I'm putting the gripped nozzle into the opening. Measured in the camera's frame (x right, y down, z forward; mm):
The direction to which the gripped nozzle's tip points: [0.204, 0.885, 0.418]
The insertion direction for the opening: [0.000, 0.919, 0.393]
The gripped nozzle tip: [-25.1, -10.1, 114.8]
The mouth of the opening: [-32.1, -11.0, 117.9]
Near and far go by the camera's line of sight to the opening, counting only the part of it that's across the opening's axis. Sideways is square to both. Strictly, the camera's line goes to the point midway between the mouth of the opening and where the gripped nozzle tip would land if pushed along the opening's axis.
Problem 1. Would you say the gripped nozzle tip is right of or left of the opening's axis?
right

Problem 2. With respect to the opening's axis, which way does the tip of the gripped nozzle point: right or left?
right

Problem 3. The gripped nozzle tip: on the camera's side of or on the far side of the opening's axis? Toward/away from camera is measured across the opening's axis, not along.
camera's side
